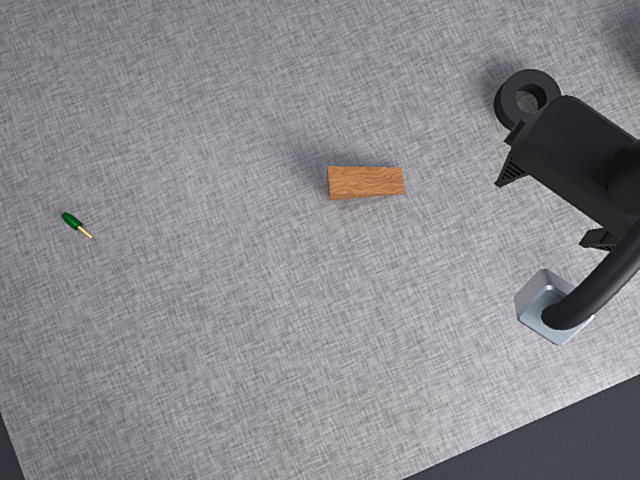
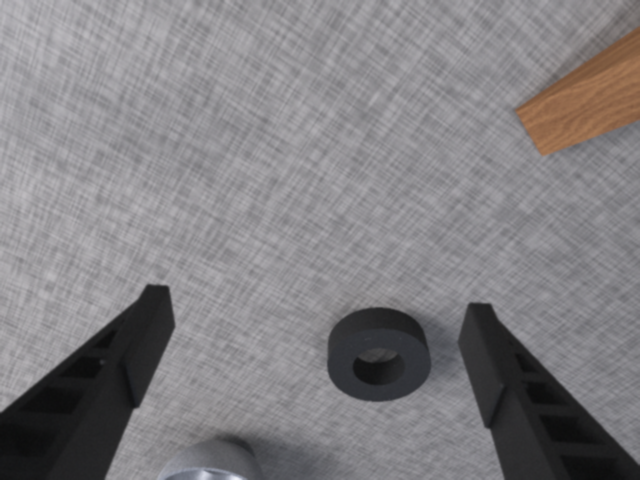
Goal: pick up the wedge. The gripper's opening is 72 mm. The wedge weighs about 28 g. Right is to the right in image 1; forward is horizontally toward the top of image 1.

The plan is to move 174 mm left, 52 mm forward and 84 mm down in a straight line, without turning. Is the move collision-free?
Yes
